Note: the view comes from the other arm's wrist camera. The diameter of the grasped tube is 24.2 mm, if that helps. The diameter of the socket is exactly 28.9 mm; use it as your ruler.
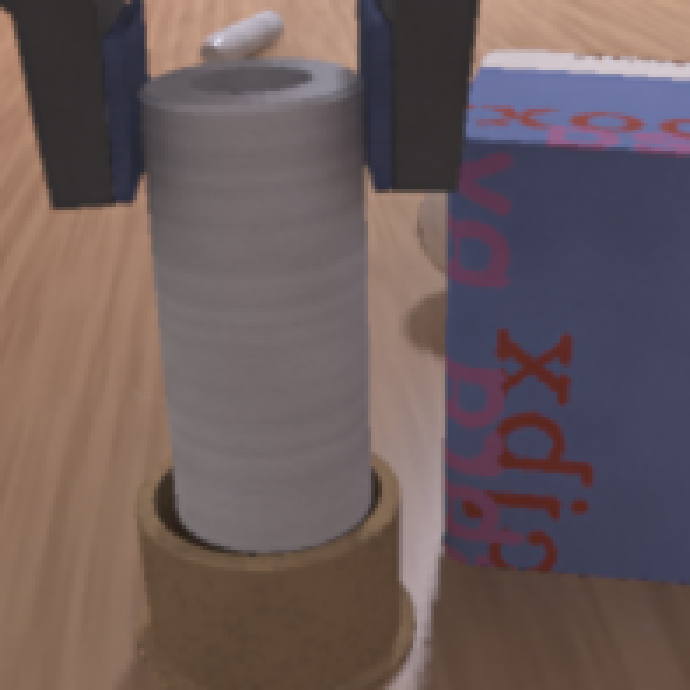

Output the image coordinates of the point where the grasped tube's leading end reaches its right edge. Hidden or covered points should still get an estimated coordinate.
[371, 491]
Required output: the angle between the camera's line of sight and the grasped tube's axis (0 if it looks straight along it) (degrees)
58 degrees
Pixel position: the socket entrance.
[267, 490]
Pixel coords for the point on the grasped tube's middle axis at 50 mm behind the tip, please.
[251, 99]
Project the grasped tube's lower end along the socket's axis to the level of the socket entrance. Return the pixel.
[274, 498]
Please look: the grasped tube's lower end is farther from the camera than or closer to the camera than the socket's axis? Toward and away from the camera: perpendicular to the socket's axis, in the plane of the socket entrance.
Closer
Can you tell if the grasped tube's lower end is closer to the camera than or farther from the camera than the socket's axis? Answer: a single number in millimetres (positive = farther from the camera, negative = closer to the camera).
-2
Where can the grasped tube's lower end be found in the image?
[274, 497]
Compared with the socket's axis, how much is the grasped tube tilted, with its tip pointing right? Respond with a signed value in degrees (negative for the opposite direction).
0
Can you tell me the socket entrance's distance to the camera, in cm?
15.7 cm
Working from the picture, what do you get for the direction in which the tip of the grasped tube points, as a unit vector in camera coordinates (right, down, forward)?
[0.02, 0.86, 0.52]
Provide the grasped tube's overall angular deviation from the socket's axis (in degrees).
0 degrees
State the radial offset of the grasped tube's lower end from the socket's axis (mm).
2 mm
